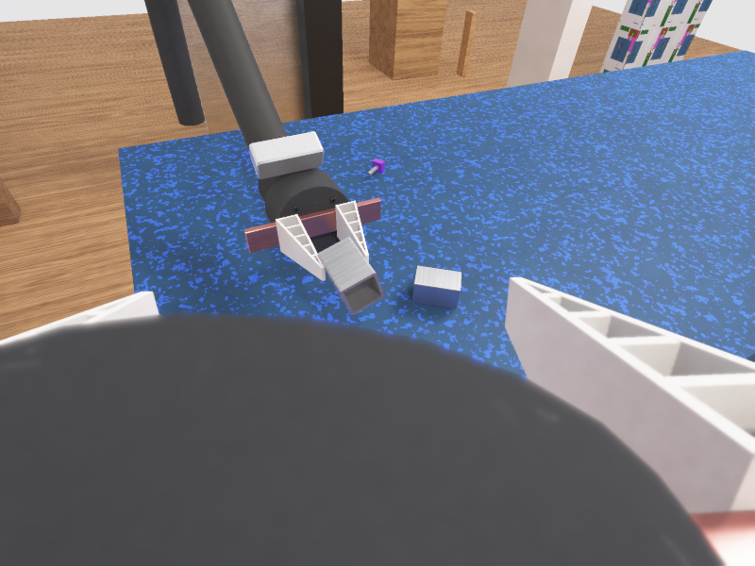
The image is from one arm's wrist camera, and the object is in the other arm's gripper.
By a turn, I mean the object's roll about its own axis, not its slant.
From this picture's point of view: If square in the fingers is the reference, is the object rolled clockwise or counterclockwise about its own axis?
counterclockwise

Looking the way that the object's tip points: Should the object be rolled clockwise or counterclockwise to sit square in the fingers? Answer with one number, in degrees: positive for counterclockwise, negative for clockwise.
17

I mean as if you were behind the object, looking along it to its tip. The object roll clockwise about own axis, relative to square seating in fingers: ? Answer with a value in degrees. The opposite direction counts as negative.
17

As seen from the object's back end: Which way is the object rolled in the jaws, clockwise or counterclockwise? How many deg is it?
clockwise, 17°
